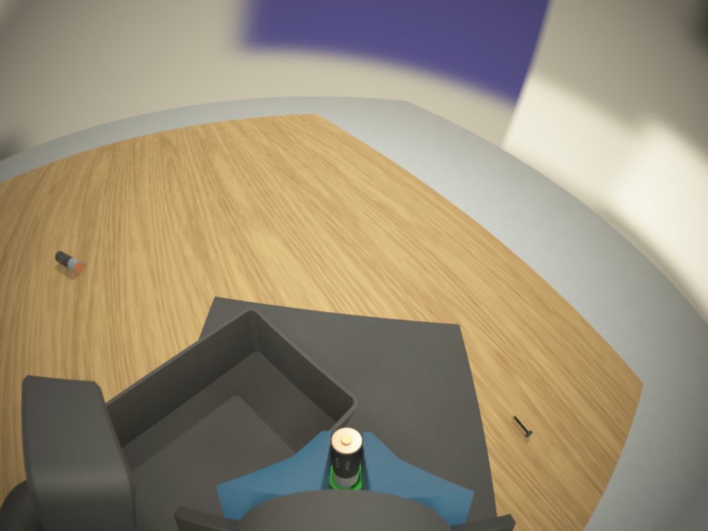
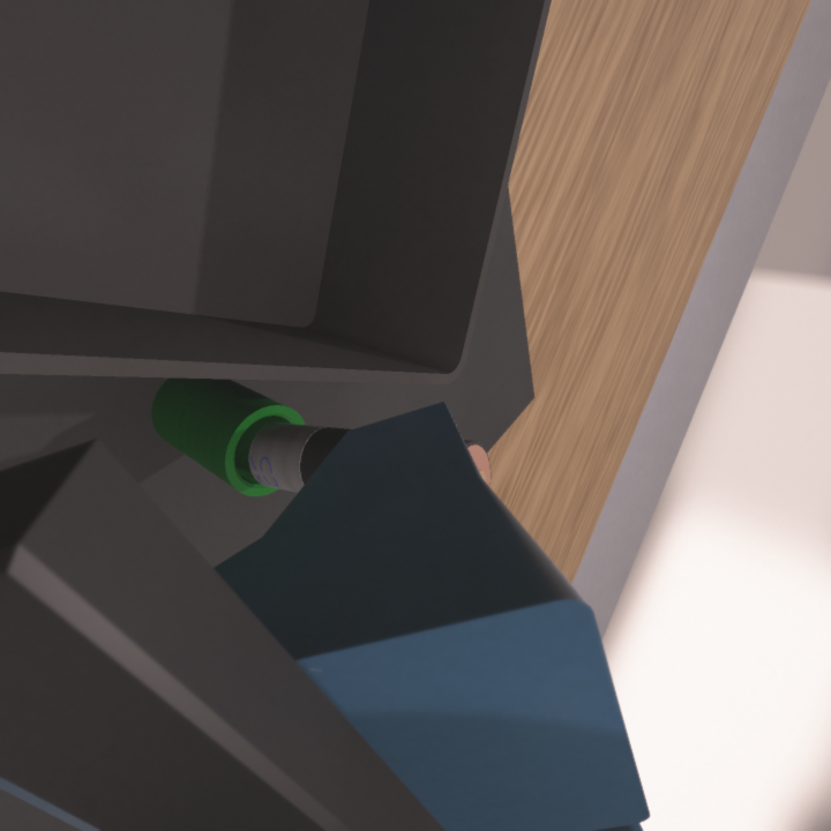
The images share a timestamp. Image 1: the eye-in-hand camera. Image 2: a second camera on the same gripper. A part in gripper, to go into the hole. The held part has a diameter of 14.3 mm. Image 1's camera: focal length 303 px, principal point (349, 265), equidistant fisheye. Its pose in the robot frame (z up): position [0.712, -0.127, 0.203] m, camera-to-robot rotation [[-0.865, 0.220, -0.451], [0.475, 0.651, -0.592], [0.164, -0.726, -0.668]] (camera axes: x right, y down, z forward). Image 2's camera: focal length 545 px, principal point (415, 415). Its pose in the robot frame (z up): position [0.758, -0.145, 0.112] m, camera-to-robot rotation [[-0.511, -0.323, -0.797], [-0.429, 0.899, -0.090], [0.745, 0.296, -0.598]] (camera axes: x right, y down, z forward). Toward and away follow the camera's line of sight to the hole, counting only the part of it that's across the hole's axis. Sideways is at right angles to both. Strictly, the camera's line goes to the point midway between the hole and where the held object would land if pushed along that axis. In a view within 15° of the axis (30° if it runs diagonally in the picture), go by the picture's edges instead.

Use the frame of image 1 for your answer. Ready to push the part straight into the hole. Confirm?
No. Swing the part's tail end 8 degrees right and 12 degrees down in the image, pivoting on its tip. Shift the part 1 mm right. Then guide it straight in.
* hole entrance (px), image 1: (346, 476)
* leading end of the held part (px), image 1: (345, 476)
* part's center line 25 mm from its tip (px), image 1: (346, 460)
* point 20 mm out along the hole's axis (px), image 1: (352, 471)
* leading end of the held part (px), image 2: (274, 454)
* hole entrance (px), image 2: (269, 451)
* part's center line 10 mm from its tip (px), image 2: (306, 459)
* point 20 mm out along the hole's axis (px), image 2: (326, 484)
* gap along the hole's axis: 3 mm
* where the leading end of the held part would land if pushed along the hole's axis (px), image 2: (265, 449)
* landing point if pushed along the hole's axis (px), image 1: (344, 476)
